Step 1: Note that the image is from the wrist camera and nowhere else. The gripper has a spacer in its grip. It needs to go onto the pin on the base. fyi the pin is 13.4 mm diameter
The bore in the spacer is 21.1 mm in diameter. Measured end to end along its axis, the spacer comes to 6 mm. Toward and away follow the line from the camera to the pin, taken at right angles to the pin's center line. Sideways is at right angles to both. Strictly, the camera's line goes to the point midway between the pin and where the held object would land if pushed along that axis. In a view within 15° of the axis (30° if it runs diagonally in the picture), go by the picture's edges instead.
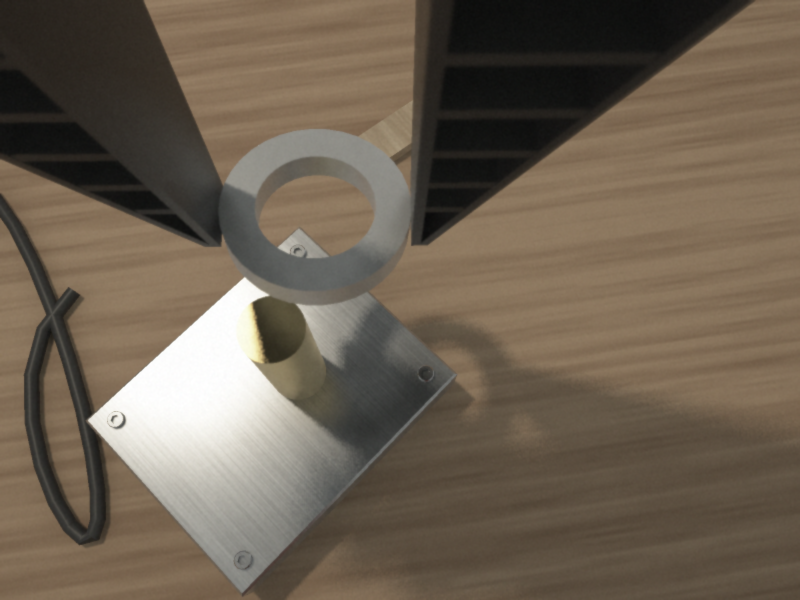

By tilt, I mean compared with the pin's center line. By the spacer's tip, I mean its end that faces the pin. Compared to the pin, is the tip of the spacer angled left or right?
Left.

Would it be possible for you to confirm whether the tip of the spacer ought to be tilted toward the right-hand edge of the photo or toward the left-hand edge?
It ought to be tilted toward the right-hand edge.

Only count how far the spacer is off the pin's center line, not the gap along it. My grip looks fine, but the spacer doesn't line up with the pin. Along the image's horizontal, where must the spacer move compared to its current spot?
To the left of it.

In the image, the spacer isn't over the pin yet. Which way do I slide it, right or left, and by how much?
Left, 15 mm

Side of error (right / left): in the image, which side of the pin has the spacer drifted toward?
Right

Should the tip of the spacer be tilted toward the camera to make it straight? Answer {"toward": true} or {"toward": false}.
{"toward": false}

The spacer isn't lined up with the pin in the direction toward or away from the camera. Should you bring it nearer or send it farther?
Nearer

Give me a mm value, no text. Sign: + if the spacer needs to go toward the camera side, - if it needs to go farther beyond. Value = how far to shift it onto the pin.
12
